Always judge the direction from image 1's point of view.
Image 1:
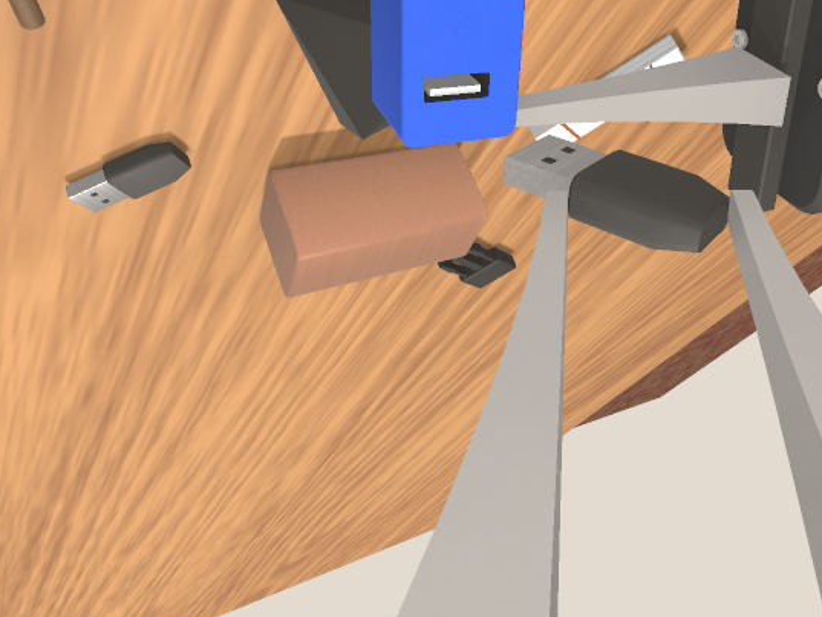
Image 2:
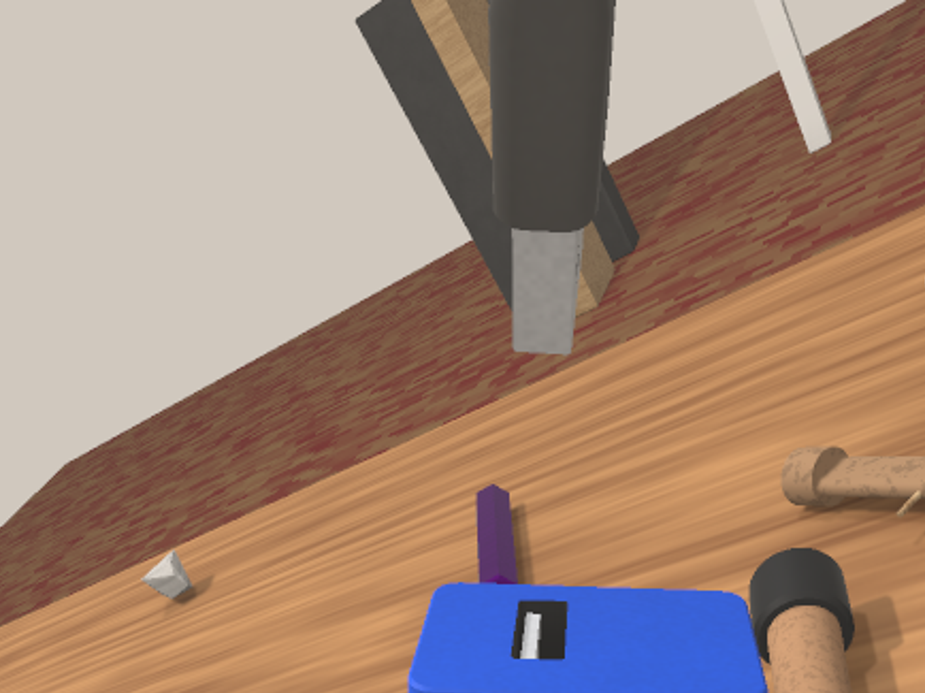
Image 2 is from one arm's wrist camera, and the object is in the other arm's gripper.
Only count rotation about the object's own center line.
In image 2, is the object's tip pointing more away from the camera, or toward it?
away
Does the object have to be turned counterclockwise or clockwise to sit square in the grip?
counterclockwise
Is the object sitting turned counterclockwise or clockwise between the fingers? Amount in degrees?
13° clockwise
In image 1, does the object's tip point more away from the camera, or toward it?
away
